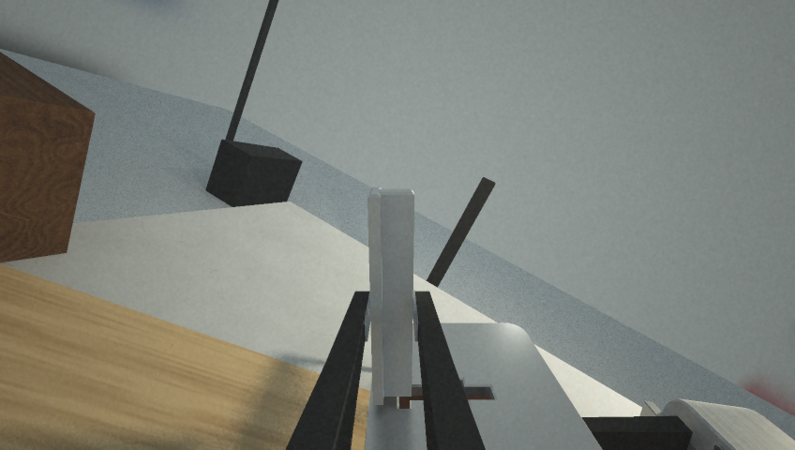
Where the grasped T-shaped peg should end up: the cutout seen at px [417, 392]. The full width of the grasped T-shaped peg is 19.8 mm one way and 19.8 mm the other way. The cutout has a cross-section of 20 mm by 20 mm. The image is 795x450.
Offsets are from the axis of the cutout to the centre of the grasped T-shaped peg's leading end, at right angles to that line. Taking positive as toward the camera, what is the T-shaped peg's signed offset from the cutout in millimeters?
+3 mm

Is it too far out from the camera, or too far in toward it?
Too far in toward the camera, 3 mm.

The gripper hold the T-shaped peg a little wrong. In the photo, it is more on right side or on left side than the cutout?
Left side

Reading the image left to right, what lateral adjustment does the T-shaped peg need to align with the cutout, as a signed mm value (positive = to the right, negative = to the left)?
+13 mm

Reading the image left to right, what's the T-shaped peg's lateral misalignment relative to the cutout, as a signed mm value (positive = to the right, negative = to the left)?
-13 mm
